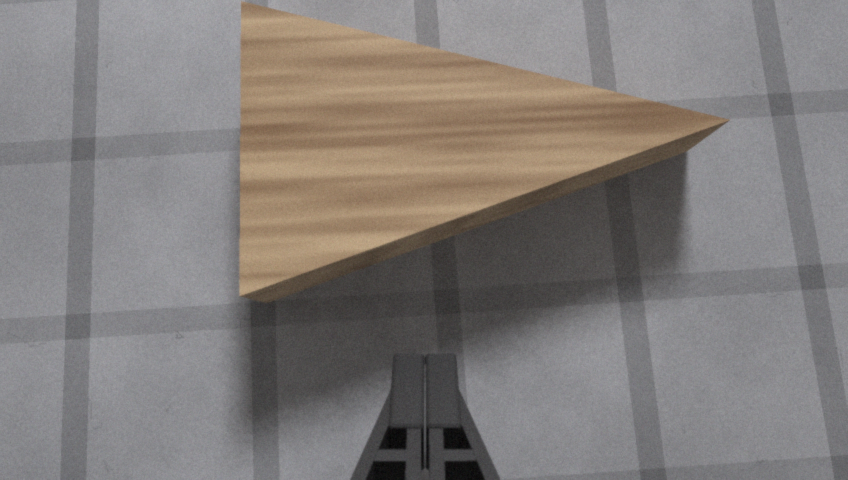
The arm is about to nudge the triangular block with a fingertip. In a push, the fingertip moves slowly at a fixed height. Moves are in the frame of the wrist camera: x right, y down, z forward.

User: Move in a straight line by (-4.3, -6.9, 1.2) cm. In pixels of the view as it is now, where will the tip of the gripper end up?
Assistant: (252, 89)

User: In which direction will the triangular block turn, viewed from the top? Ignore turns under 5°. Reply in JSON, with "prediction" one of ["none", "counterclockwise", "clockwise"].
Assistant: {"prediction": "clockwise"}

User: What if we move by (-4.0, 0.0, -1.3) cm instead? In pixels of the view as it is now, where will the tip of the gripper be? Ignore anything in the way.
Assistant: (233, 388)
